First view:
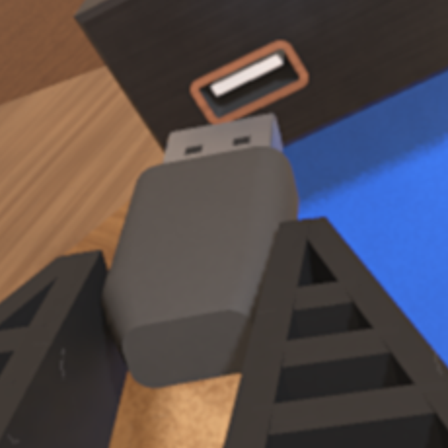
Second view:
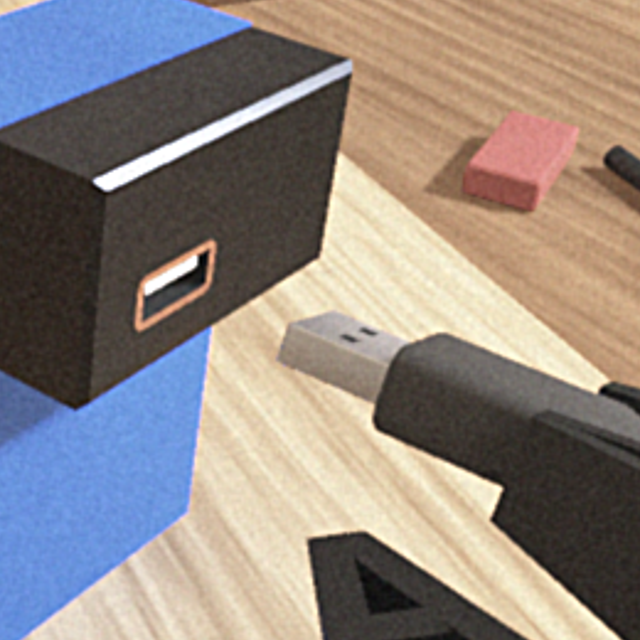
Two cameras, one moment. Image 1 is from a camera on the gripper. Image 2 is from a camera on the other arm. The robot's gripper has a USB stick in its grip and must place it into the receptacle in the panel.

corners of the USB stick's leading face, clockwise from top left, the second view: (287, 322), (332, 308), (320, 346), (274, 361)
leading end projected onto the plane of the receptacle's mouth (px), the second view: (177, 277)
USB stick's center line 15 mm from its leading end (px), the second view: (433, 389)
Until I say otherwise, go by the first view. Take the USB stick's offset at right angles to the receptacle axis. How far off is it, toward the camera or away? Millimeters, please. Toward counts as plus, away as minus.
+0.8 mm
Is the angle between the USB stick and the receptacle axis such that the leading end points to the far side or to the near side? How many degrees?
2.1 deg to the far side
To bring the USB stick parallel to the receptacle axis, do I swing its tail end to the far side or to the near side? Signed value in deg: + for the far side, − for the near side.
2.1
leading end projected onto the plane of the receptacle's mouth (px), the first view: (246, 77)
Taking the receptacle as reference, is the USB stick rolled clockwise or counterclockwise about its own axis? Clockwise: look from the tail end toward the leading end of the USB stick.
clockwise
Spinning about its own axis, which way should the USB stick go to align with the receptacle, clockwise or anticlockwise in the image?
It should go anticlockwise.
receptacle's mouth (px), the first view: (249, 83)
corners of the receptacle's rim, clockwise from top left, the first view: (196, 88), (282, 46), (302, 79), (217, 119)
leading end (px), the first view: (226, 139)
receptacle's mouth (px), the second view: (176, 284)
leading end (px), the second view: (304, 334)
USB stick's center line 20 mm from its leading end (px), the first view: (210, 233)
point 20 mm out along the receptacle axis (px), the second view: (326, 353)
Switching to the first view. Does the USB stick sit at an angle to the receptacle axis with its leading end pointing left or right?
left
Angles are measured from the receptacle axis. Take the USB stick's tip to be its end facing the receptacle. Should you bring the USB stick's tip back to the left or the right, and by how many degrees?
The right, 3.9°
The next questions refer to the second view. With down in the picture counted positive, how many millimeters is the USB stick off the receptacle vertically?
-0.9 mm
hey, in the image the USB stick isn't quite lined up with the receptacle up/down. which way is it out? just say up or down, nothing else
up
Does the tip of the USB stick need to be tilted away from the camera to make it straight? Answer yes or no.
yes
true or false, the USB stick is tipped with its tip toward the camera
true
